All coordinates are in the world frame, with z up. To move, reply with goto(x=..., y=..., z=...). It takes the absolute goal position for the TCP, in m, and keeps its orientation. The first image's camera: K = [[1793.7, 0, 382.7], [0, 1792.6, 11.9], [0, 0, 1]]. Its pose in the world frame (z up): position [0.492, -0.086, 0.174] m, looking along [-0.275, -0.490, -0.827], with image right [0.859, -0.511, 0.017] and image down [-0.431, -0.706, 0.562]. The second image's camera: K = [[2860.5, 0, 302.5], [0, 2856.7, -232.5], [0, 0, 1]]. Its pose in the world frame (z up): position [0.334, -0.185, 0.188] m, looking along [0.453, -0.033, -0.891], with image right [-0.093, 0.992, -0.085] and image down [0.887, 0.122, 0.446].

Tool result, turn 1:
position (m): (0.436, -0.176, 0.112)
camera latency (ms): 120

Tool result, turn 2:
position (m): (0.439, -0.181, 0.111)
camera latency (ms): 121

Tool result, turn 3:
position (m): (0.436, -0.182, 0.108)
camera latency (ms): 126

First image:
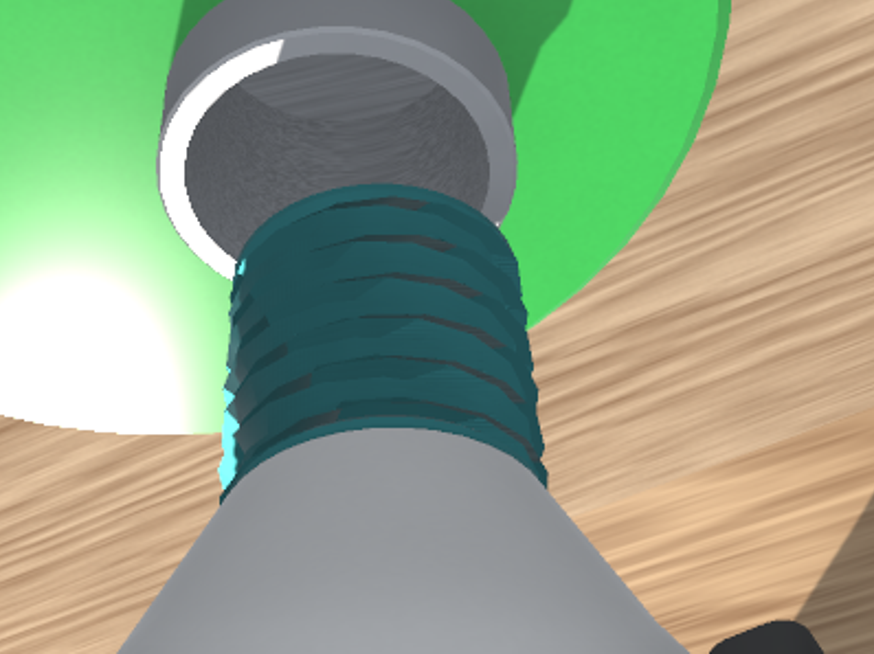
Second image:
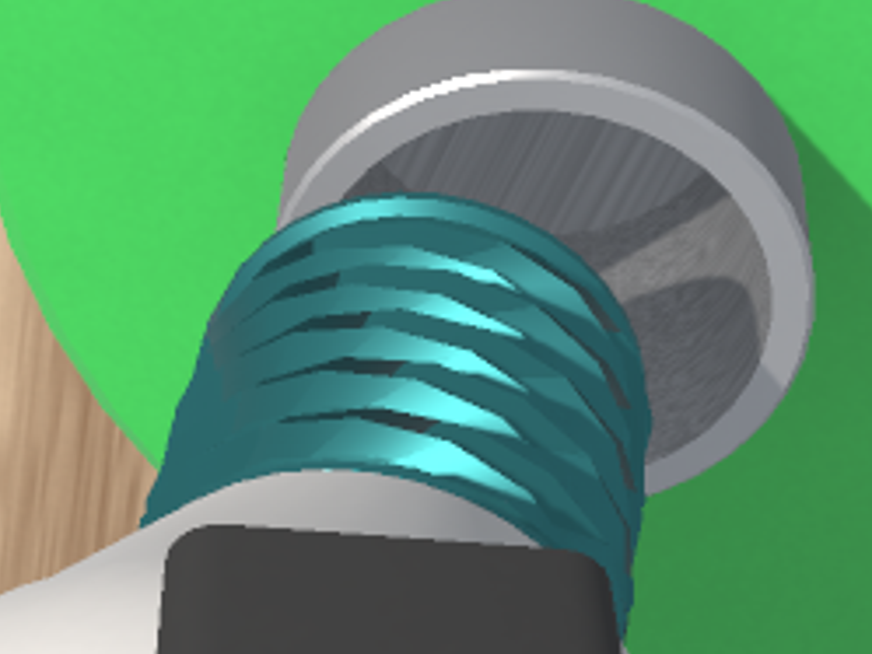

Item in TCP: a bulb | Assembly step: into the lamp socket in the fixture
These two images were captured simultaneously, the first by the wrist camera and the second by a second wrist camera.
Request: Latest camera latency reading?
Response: 126 ms

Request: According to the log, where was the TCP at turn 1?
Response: (0.436, -0.176, 0.112)

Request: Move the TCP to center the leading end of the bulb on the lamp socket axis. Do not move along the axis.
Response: goto(x=0.436, y=-0.176, z=0.108)

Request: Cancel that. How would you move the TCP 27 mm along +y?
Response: goto(x=0.436, y=-0.155, z=0.108)
